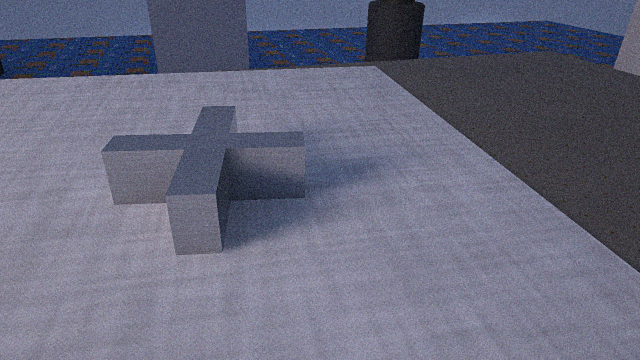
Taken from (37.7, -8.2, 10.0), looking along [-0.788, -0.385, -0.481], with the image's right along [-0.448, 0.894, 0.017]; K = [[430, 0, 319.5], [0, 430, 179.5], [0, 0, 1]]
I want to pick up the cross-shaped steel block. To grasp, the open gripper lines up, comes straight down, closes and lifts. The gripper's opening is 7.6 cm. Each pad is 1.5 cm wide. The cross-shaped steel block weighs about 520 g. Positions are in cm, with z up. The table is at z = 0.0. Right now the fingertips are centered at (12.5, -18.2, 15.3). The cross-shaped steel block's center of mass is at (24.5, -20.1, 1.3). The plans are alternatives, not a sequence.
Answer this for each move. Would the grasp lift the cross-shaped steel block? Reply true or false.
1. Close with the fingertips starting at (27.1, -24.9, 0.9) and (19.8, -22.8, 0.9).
false
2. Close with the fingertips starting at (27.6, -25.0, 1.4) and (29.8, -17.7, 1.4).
false
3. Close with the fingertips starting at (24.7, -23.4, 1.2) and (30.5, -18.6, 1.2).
true
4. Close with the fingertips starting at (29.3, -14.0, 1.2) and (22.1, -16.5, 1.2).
false
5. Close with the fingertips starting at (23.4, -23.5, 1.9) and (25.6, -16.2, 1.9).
true
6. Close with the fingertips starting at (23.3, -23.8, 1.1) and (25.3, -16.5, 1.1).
true
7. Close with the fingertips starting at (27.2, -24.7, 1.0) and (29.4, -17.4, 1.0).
false
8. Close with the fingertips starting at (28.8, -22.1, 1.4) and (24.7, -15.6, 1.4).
true
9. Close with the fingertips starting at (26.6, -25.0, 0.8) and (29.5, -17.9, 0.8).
false
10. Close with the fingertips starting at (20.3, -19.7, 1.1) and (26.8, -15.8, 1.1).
true
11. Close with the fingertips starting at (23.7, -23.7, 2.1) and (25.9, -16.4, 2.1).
true
